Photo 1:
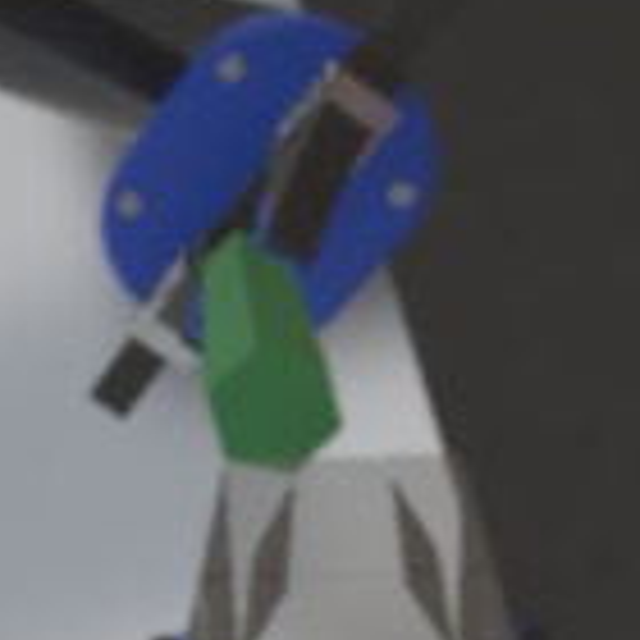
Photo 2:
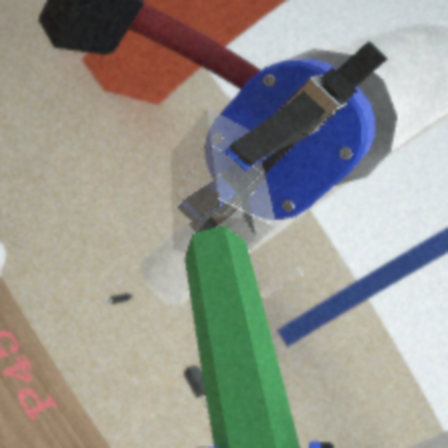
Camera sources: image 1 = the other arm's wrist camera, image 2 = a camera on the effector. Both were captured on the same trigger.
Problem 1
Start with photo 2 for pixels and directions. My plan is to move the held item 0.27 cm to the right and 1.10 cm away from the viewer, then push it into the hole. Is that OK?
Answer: No. Tilt the held item's tail end 4° to the left and 5° away from the viewer, pivoting on its leading end. Twist it 18° clockwise, as seen from its tail end. Then make that move, and slide it straight in.
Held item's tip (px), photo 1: [274, 411]
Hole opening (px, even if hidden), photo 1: [345, 550]
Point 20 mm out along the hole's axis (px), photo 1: [342, 471]
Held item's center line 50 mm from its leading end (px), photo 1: [253, 302]
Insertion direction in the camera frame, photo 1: [-0.01, 0.46, -0.89]
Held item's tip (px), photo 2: [214, 248]
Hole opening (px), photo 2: [224, 237]
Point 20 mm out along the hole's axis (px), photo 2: [231, 294]
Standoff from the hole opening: 1.44 cm
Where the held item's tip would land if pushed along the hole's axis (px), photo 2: [210, 209]
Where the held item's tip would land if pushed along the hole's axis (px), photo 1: [268, 462]
